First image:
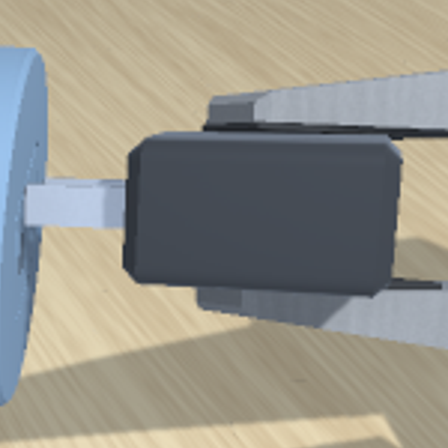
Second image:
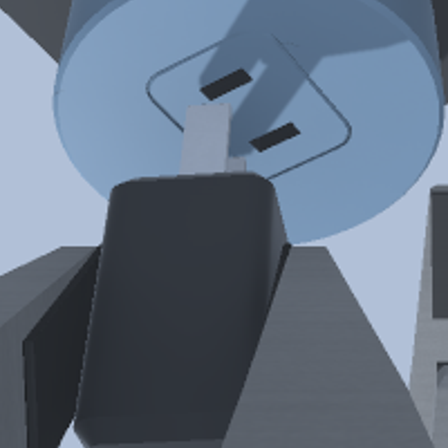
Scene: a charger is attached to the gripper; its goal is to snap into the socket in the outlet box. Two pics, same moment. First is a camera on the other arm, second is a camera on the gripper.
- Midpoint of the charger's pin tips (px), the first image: x=33, y=200
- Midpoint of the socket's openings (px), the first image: x=26, y=230
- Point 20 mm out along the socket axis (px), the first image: x=151, y=240
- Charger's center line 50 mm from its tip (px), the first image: x=365, y=212
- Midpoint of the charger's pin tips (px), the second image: x=217, y=133
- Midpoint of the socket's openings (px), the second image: x=251, y=111
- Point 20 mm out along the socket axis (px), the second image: x=246, y=212
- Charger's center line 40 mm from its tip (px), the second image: x=195, y=377
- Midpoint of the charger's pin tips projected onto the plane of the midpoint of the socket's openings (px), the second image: x=218, y=128
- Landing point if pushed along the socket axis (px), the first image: x=27, y=199

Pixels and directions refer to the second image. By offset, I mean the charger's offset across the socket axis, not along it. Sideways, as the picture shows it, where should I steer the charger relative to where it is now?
Further right

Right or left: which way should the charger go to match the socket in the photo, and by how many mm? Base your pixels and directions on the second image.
Right, 4.7 mm

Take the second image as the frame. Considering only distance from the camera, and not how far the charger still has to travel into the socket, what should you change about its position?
Move it closer to the camera

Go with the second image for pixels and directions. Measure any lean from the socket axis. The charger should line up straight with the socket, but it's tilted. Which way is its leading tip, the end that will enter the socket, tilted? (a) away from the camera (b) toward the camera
b

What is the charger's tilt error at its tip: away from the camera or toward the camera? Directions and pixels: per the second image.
The tip is off by 7° toward the camera.

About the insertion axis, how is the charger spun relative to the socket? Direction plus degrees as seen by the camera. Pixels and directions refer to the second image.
CW 25°

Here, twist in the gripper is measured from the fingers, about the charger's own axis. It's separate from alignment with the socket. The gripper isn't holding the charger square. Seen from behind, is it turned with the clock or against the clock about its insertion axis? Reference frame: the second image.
It's turned against the clock.

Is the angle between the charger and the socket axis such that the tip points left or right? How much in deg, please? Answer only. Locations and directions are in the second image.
Right, 1°

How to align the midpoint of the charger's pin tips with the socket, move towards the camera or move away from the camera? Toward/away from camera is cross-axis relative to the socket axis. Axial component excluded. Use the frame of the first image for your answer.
Away

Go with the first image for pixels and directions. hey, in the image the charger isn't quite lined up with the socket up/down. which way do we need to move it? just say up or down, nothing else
down

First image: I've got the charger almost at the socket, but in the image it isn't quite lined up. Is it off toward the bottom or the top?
top
